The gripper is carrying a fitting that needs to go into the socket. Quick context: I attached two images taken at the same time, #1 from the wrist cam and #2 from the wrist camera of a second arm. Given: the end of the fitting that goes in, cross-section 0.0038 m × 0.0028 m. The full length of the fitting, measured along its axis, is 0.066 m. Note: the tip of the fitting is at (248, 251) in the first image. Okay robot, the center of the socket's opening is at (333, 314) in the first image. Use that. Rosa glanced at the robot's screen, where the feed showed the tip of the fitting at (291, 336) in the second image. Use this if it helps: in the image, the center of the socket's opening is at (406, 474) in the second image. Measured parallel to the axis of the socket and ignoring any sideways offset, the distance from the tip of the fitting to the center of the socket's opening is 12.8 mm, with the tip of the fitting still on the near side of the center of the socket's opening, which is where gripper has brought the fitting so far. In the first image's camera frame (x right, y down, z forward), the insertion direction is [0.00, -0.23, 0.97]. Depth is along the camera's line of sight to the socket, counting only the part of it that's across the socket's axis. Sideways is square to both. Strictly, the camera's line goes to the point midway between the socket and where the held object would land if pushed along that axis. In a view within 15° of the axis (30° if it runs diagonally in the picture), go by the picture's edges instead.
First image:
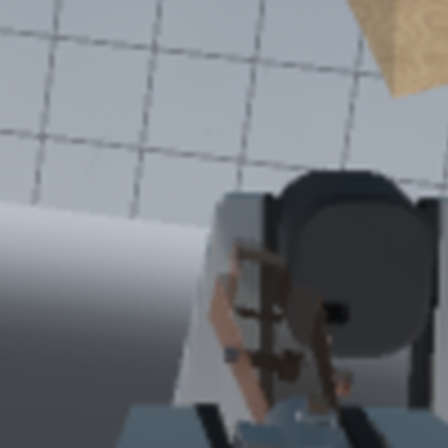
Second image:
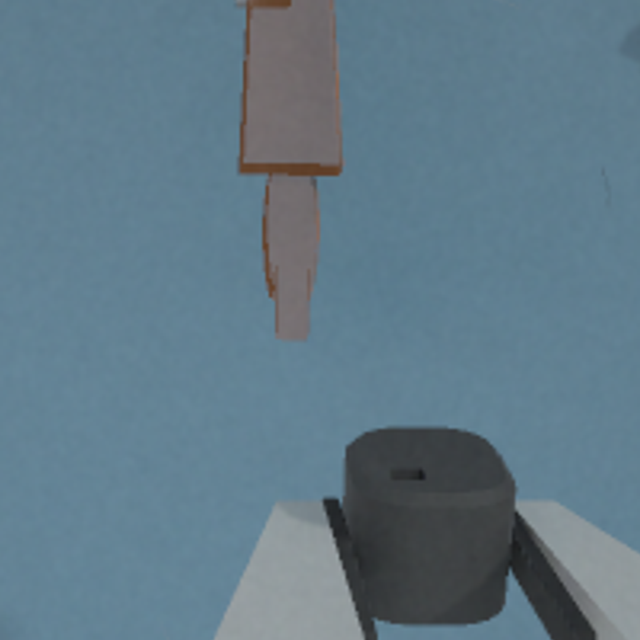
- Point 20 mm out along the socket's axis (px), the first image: (361, 361)
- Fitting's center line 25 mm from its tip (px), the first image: (269, 321)
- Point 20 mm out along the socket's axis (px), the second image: (417, 303)
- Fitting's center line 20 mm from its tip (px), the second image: (291, 166)
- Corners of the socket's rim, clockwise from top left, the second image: (387, 468), (422, 468), (427, 479), (390, 479)
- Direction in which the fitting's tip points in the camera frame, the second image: [0.03, 0.91, 0.42]
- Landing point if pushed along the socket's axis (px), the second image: (289, 437)
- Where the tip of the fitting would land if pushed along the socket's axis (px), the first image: (236, 226)
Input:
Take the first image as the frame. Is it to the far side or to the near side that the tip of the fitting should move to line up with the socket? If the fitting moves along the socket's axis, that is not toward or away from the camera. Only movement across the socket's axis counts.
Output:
Far side
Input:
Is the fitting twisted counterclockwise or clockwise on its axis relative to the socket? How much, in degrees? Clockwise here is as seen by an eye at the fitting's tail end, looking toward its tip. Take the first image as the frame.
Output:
Can't tell exactly from this view: somewhere between 30° clockwise and 2° counterclockwise. I'd look again from closer, or from another side.
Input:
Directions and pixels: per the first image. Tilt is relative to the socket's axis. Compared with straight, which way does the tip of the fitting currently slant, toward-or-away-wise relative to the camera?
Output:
Toward the camera
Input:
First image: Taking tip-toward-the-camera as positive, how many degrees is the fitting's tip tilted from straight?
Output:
2 degrees
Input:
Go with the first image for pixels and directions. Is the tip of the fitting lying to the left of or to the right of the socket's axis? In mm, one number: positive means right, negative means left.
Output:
-5.3
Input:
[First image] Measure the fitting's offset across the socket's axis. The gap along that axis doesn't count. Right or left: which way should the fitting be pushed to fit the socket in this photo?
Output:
It should be pushed to the right.
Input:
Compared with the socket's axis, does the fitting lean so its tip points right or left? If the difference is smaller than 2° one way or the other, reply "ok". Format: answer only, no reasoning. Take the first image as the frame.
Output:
Right
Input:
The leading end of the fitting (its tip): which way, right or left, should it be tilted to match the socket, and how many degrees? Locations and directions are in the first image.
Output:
Left, 3°
